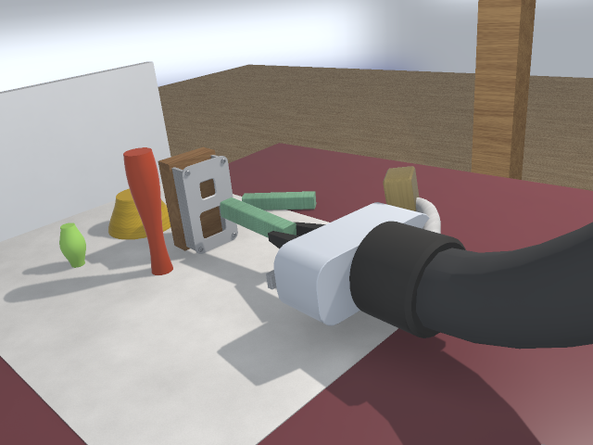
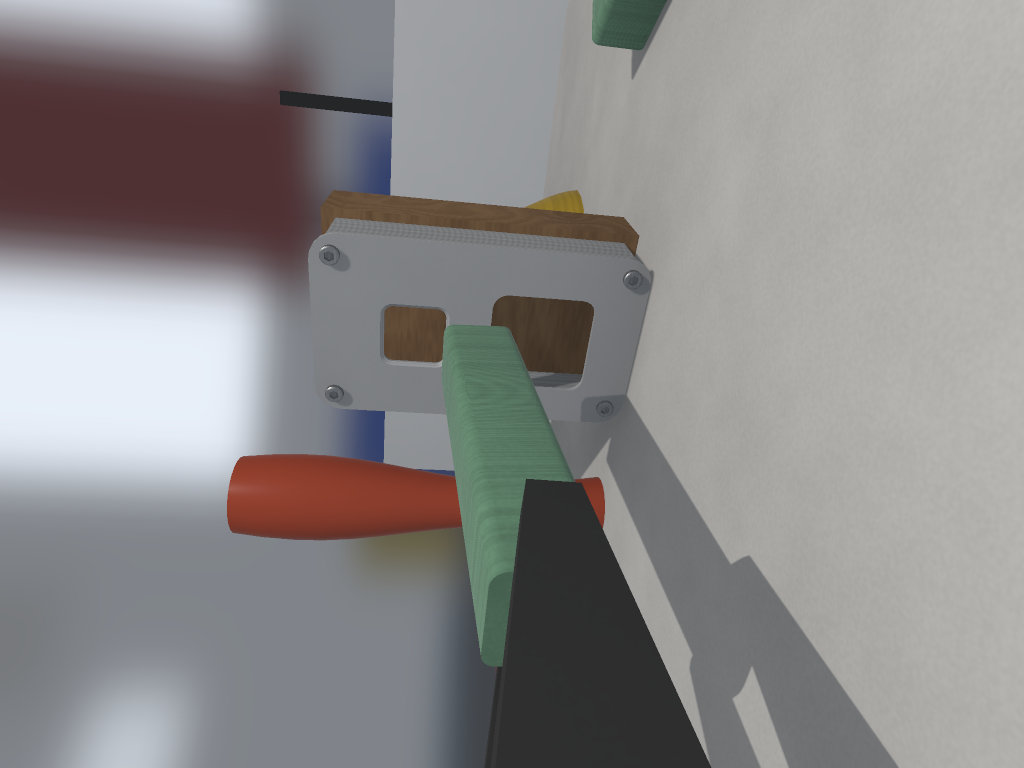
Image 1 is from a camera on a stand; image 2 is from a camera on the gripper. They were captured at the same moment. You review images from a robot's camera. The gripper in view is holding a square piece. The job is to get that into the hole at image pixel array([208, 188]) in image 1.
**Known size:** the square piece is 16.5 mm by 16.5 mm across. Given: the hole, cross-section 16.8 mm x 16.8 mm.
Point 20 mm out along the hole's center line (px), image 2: [409, 372]
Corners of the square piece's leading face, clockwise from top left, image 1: [219, 202], [232, 196], [234, 212], [221, 217]
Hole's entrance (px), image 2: [414, 336]
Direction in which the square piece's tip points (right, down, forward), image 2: [-0.16, -0.45, 0.88]
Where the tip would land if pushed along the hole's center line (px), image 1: [215, 202]
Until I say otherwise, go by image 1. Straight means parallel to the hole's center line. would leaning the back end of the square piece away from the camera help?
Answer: no
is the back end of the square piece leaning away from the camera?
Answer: yes
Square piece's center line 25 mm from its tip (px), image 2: [489, 404]
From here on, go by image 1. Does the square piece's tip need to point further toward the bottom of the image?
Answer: Yes
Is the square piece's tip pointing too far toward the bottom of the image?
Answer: No
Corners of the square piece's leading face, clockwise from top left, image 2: [444, 324], [512, 326], [505, 387], [440, 386]
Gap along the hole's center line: 20 mm
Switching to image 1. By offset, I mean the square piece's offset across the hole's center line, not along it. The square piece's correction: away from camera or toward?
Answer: Toward the camera.
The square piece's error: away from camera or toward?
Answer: Away from the camera.
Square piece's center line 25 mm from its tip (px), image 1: [244, 214]
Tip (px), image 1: [227, 207]
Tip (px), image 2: [476, 356]
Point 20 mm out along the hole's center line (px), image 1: [220, 193]
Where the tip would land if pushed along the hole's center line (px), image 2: [474, 323]
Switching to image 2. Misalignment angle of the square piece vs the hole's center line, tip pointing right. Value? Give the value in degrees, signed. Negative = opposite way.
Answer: -5
